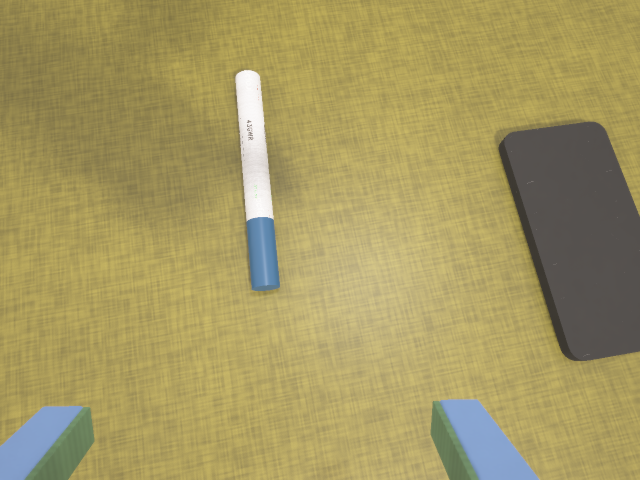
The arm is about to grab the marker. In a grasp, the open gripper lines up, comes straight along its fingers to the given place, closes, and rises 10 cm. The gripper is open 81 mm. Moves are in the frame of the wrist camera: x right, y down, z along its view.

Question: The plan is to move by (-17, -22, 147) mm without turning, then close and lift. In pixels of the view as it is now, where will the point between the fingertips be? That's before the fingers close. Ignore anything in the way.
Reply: (267, 277)

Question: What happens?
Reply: It's held firmly, and lifts cleanly.
